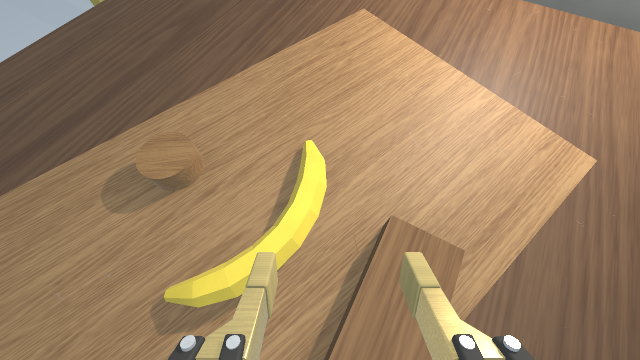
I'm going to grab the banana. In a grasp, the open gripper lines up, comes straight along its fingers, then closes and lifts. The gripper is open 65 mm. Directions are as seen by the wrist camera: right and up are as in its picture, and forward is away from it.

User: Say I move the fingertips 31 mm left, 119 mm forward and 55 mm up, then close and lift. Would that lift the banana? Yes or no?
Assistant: Yes

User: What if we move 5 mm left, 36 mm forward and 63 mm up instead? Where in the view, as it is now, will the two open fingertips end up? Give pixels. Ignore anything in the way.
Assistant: [278, 154] and [375, 154]

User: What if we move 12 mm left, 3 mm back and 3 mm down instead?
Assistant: [251, 274] and [378, 275]

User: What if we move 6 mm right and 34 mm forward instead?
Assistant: [294, 249] and [393, 249]

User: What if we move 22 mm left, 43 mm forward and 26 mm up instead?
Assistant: [256, 207] and [349, 207]
